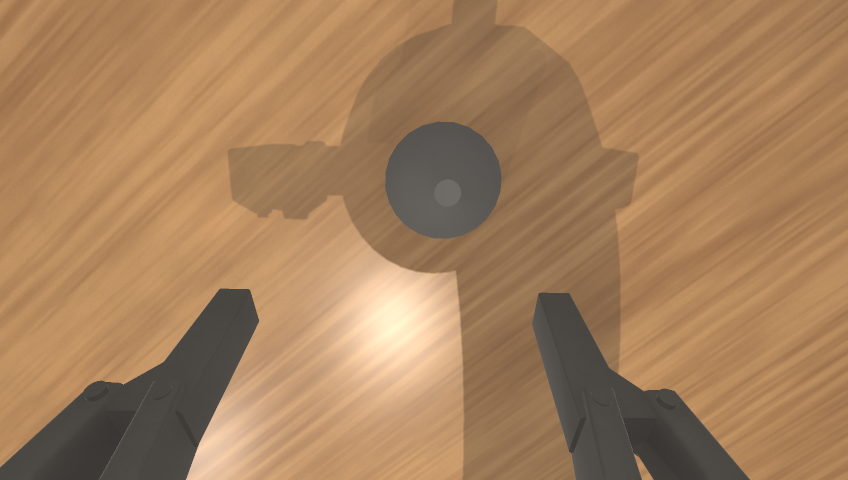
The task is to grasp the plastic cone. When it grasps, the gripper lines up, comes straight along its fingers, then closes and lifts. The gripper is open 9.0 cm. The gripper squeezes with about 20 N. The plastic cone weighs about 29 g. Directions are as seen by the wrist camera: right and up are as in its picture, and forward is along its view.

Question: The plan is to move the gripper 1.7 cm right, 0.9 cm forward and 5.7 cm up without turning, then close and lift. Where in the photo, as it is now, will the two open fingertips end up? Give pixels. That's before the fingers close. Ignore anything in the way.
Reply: (313, 134) and (576, 137)

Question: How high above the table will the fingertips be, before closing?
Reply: 3.3 cm

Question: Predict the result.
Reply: The fingers miss it, and close on air.
